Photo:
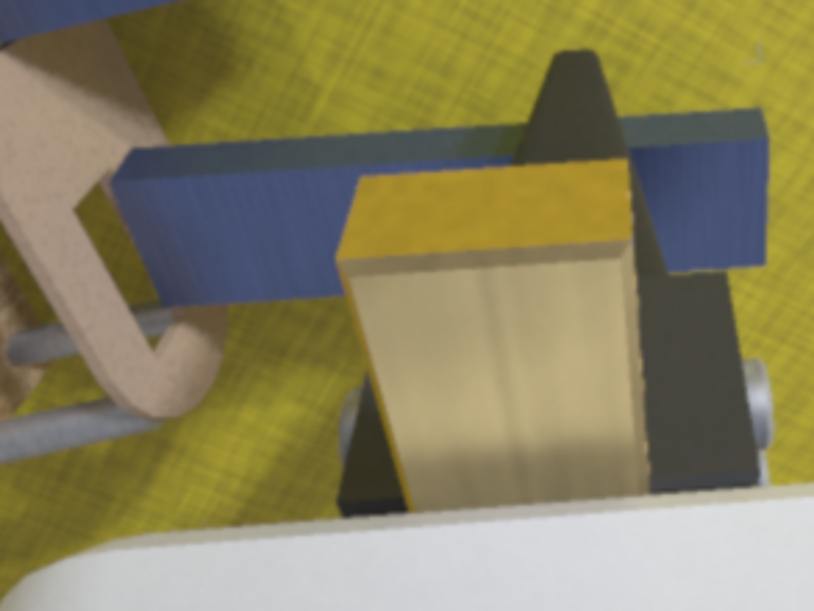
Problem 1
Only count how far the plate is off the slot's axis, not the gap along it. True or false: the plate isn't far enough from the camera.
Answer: True
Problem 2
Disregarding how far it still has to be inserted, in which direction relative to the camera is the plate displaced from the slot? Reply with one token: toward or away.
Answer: toward
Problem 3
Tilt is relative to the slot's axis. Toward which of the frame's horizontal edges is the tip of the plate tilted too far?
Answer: Toward the top edge
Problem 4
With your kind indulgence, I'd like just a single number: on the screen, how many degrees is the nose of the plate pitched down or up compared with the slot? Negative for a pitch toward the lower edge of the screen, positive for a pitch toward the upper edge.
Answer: +9°
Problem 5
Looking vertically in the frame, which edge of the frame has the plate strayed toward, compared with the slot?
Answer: The top edge
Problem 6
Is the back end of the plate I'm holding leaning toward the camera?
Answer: No.
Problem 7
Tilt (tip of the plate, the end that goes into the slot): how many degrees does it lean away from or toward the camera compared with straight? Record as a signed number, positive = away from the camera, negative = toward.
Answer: -4°
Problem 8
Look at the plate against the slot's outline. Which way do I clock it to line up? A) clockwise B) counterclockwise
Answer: A
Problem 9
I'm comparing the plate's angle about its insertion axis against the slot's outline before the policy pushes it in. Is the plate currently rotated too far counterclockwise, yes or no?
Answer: Yes.
